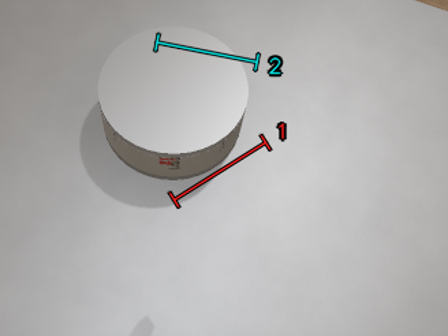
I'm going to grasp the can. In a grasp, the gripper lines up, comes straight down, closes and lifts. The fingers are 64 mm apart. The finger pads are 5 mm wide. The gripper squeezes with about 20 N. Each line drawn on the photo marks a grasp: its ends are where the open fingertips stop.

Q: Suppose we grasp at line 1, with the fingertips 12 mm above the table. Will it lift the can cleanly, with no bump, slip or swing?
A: No
